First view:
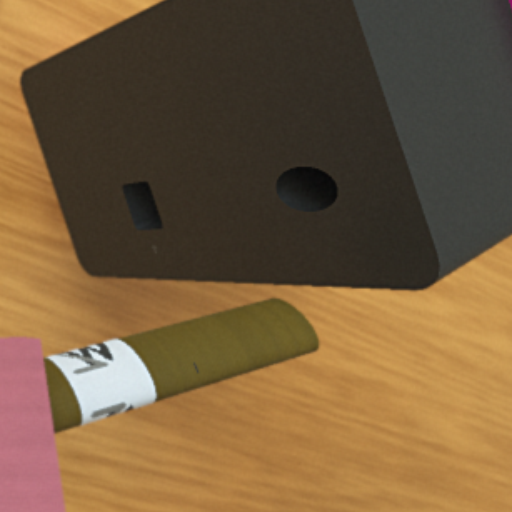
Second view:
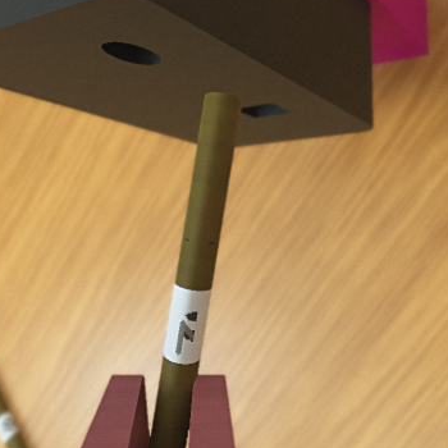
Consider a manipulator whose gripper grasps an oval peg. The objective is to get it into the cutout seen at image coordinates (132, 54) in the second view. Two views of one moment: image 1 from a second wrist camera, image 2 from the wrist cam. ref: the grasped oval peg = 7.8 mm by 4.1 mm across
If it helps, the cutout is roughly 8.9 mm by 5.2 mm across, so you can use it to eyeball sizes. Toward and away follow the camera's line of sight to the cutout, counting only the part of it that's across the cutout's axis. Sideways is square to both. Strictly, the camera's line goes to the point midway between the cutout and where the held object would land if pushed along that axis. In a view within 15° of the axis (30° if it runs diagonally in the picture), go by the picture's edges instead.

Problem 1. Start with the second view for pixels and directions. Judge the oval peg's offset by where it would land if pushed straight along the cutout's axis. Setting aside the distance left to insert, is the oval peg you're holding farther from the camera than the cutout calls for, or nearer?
Nearer

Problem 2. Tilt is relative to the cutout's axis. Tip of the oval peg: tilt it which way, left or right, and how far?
9° to the left

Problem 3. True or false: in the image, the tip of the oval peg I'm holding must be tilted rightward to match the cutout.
False

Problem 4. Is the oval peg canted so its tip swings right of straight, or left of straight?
Right

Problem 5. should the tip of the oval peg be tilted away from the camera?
yes

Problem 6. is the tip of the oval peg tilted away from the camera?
no

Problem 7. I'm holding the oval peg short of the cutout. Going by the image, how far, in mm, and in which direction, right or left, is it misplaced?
10.4 mm, right

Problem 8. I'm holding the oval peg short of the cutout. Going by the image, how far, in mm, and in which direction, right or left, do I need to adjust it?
10.4 mm, left
